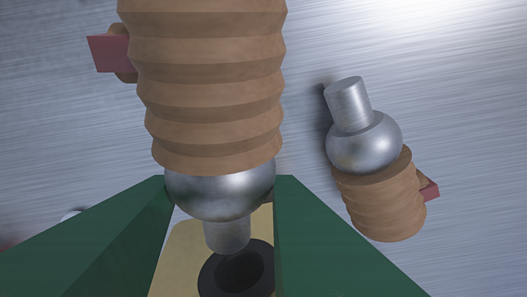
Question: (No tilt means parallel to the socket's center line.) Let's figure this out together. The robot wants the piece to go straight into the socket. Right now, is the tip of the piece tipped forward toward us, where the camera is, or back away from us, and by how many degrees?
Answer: Back away from us, 10.1 degrees.

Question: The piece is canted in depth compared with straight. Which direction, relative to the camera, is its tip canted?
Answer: Away from the camera

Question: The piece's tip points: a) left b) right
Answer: a

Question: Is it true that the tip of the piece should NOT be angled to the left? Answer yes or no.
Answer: yes

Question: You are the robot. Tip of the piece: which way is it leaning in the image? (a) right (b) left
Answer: b

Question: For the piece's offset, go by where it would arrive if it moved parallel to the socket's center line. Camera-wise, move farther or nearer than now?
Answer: Nearer

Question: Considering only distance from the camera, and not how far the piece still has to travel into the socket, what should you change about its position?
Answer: Move it closer to the camera

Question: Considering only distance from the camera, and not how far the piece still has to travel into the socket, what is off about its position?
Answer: It is too far from the camera
